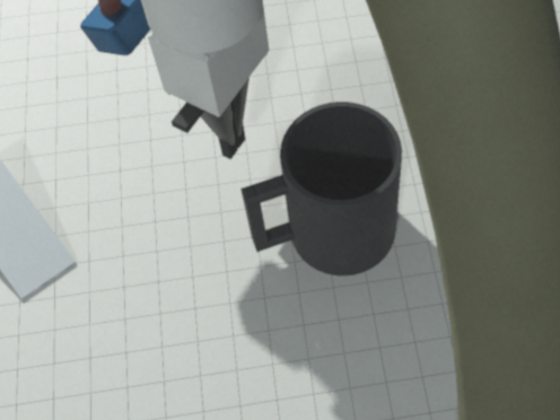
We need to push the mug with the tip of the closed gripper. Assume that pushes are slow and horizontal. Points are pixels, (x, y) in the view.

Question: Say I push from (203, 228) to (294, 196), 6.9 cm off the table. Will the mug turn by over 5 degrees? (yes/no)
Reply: no
